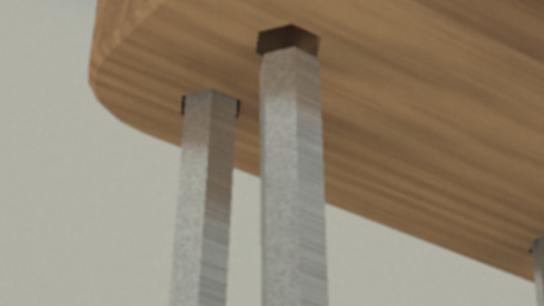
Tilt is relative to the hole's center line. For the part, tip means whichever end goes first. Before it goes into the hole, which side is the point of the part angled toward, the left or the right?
It's angled toward the left.
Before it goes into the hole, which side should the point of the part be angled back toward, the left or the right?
It should be angled back toward the right.
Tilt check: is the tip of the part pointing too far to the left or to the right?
left
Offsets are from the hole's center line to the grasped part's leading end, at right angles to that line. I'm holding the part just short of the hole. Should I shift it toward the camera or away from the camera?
I should shift it toward the camera.
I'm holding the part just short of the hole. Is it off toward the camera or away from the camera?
It's off away from the camera.
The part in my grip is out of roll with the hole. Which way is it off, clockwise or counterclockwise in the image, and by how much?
Clockwise, by 3.6°.
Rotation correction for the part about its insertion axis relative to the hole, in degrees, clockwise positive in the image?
-3.6
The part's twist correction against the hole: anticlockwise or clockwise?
The twist correction is anticlockwise.
